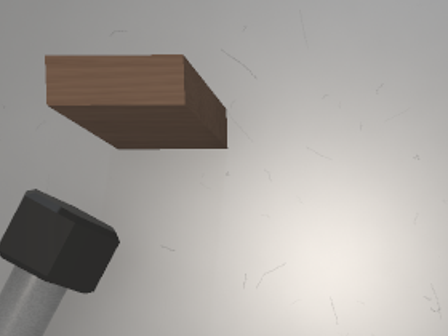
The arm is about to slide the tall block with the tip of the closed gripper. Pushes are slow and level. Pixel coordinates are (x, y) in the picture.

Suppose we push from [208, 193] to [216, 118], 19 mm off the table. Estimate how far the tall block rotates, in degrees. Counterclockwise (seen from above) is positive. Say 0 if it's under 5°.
25
